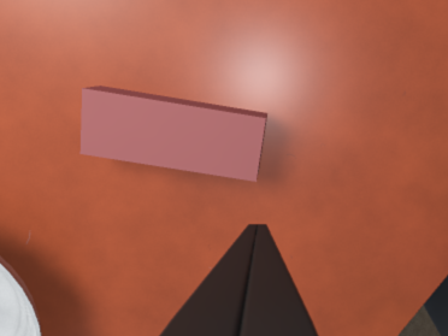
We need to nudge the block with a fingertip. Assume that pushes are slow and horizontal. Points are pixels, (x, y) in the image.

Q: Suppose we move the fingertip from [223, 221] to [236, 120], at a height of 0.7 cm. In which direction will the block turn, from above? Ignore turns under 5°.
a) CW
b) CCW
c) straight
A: b
